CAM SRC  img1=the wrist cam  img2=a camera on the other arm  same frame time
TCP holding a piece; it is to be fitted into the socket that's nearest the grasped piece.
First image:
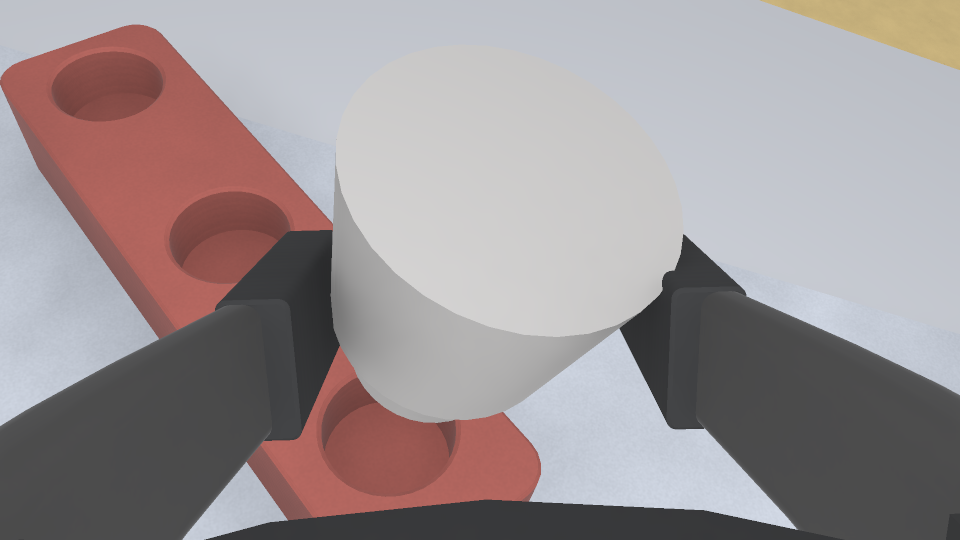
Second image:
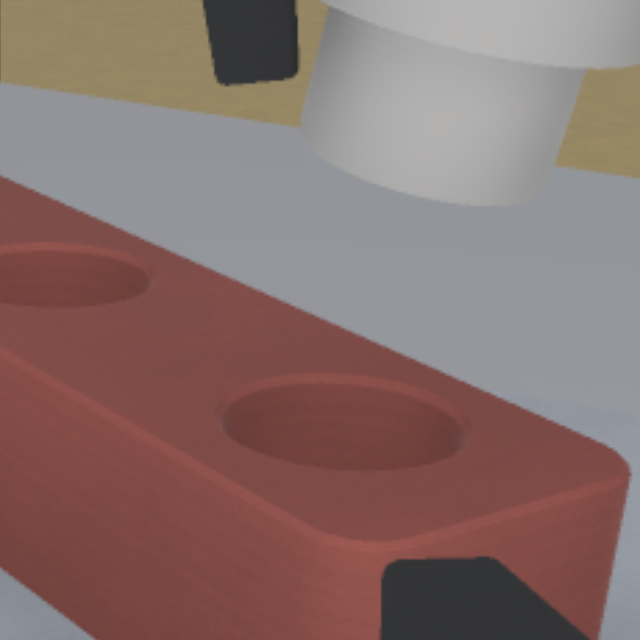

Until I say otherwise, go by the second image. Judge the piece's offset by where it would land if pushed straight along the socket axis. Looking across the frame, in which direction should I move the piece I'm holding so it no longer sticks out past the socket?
To the left.
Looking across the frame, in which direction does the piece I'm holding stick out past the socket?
To the right.
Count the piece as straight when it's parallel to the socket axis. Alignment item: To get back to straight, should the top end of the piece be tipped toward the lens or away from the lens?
The top end should be tipped 2° away from the lens.
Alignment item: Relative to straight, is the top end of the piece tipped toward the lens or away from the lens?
The top end is tipped 2° toward the lens.
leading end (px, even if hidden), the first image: (425, 353)
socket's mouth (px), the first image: (389, 426)
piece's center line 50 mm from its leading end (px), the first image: (510, 189)
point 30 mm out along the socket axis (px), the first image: (395, 356)
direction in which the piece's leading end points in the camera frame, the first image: [-0.29, 0.53, 0.80]
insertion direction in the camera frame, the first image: [-0.12, 0.59, 0.80]
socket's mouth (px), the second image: (342, 419)
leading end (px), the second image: (420, 159)
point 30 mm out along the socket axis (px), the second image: (369, 169)
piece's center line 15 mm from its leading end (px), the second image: (460, 23)
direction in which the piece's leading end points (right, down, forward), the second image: [-0.17, 0.81, 0.56]
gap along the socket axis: 31.4 mm
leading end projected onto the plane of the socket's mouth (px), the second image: (388, 421)
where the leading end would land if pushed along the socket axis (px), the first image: (415, 427)
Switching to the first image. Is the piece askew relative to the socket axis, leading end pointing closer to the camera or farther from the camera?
farther
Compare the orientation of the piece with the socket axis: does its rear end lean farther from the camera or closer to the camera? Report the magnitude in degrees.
closer, 3°
